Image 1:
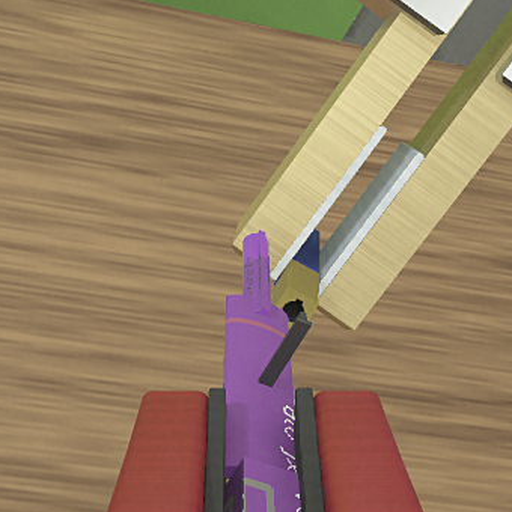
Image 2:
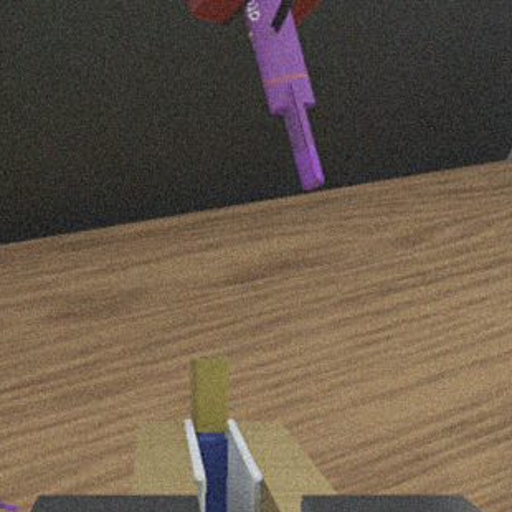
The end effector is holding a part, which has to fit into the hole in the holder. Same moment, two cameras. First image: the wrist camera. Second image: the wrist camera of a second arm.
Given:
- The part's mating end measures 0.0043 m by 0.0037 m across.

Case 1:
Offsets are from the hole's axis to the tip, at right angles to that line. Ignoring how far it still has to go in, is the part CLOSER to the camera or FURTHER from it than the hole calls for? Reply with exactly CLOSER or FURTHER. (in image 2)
CLOSER
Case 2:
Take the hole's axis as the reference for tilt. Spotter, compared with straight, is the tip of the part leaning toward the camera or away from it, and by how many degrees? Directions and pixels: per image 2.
Toward the camera, 8°
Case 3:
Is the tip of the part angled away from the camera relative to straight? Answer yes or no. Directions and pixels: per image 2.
no
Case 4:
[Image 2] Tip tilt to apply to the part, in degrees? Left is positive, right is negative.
+15°
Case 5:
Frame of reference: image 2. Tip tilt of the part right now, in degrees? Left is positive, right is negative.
-15°
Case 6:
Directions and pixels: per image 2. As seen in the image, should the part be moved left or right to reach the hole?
Left
